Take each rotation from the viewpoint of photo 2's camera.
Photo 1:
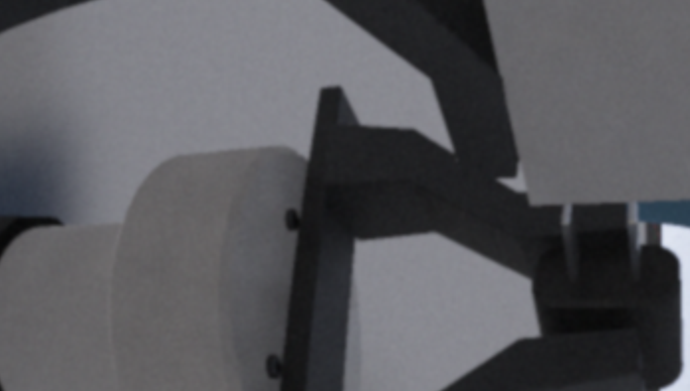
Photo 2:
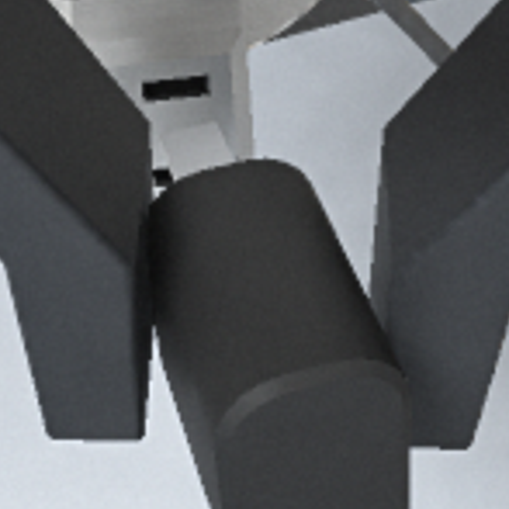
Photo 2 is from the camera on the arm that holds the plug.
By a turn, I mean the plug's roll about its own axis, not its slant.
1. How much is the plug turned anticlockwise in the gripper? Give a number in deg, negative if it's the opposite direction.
5
